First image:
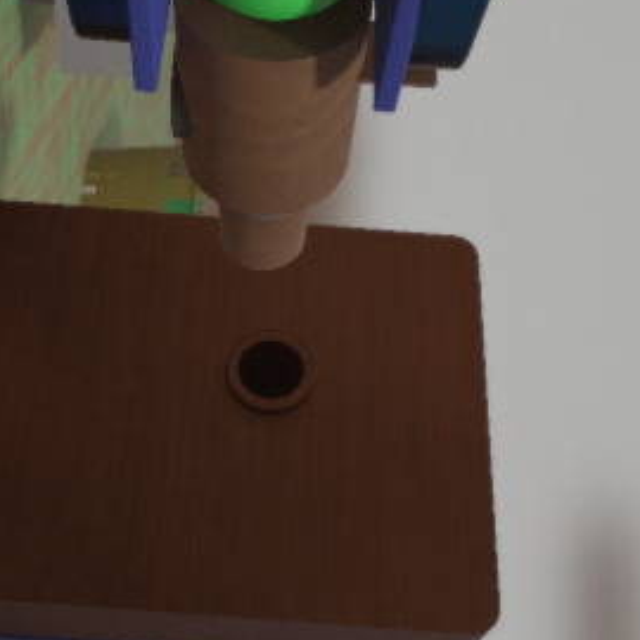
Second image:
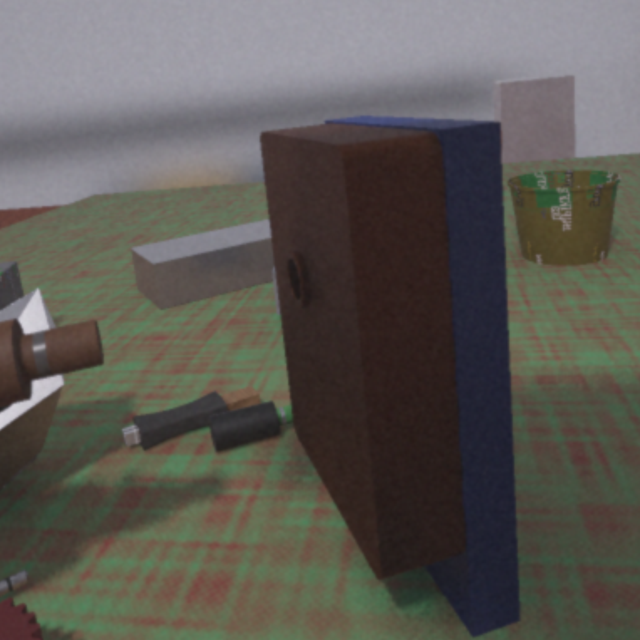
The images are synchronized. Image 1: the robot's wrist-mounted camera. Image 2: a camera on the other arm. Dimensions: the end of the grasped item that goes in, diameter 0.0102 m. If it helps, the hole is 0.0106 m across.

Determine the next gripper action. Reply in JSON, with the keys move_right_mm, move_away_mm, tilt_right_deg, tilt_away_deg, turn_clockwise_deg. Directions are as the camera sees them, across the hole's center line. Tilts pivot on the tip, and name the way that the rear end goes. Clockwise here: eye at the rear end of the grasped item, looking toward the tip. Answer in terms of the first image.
{"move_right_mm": 3.2, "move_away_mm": 7.7, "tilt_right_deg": 2, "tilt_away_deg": 0, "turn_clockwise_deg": 0}
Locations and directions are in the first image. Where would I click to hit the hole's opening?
(270, 368)
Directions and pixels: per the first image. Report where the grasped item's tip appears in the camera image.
(262, 236)
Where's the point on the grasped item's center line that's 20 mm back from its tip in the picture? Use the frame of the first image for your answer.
(267, 122)
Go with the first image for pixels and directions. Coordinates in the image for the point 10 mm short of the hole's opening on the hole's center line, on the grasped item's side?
(274, 337)
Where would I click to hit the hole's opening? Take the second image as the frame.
(293, 279)
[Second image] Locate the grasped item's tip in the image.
(99, 341)
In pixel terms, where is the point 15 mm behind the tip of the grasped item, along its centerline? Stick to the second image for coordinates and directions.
(27, 357)
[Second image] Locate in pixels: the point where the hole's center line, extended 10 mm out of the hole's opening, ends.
(254, 287)
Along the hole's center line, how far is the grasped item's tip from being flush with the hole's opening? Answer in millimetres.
47 mm
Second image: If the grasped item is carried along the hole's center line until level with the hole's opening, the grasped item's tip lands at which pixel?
(304, 301)
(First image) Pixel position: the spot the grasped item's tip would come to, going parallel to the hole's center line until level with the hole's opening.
(245, 409)
